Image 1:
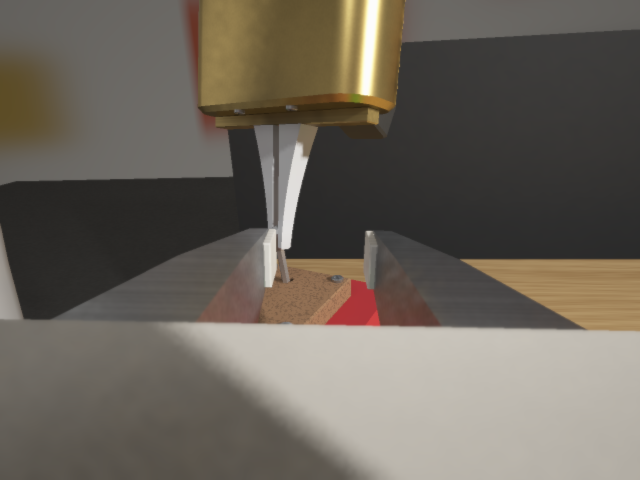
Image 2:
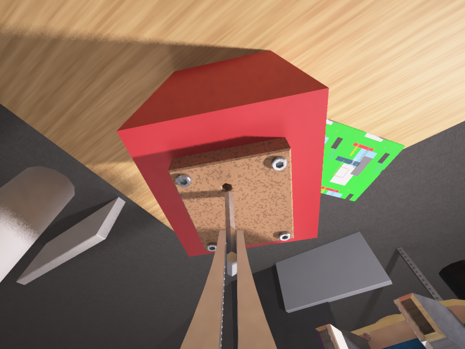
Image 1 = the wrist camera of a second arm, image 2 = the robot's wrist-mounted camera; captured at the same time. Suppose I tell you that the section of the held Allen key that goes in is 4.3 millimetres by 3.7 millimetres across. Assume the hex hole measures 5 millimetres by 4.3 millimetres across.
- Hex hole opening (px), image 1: (288, 279)
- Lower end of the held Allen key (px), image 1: (286, 281)
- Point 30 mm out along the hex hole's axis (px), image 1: (284, 226)
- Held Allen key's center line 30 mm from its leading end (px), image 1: (276, 231)
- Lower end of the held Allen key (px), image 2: (228, 193)
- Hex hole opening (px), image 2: (226, 187)
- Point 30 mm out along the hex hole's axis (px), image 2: (227, 244)
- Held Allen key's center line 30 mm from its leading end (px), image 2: (231, 257)
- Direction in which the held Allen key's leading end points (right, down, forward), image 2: [-0.06, -0.70, 0.71]
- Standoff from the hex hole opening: 0.4 mm
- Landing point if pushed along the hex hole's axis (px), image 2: (228, 193)
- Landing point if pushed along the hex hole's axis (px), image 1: (286, 281)

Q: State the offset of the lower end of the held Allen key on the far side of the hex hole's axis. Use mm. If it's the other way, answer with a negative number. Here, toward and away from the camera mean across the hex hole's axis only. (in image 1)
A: -3.0

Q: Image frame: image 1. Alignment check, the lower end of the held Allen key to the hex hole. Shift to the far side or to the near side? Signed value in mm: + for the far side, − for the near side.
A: +3.0

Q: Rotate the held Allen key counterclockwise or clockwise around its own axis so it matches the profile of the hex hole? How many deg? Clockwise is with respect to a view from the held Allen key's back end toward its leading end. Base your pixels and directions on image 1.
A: Can't tell exactly from this view: somewhere between 13° clockwise and 16° counterclockwise. I'd look again from closer, or from another side.

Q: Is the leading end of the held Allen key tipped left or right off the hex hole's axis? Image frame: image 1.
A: Right

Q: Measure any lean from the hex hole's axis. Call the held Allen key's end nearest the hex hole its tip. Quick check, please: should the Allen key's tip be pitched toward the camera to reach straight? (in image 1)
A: Yes

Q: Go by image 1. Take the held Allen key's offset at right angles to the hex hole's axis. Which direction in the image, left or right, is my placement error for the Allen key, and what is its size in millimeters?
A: Left, 1.6 mm

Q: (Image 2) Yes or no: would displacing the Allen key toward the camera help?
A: Yes

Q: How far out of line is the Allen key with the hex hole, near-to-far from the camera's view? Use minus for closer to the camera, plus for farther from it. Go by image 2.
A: +3.2 mm
